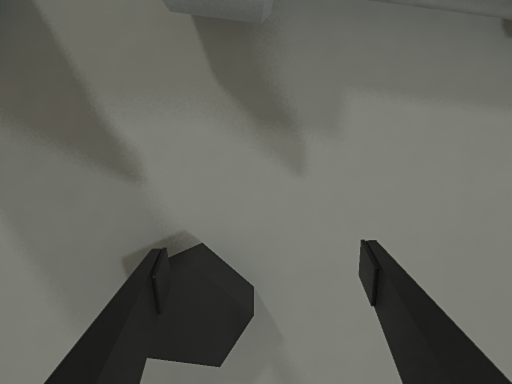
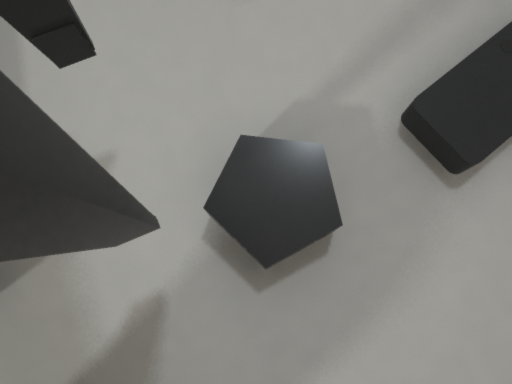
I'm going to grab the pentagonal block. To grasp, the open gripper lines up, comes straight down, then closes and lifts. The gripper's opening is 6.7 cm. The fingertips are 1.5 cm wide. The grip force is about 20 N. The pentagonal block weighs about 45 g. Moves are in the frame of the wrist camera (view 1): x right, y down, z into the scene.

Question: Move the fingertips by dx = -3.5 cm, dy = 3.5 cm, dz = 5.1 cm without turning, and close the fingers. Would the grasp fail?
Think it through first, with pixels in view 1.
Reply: Open fingertips: [119, 319] and [259, 314]
Their height above the table: 1.8 cm
Way in: clear.
The fingers overlap it by 0.4 cm from their tips.
Width at the pads: 5.6 cm
Once gripped, the pads press on it head-on.
Weight: about 45 g
Center of mass: [192, 307], 0.1 cm horizontally from the middle of where it's gripped
The pads can hold that.
Answer: No.

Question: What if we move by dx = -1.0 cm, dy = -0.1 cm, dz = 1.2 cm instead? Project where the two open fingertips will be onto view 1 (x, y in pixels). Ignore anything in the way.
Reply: [149, 257] and [324, 250]

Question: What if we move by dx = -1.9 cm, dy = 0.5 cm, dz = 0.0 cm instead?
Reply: [116, 280] and [305, 272]

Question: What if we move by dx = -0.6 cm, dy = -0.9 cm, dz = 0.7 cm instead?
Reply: [156, 238] and [337, 231]

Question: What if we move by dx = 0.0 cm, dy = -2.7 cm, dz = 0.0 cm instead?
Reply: [169, 189] and [359, 181]
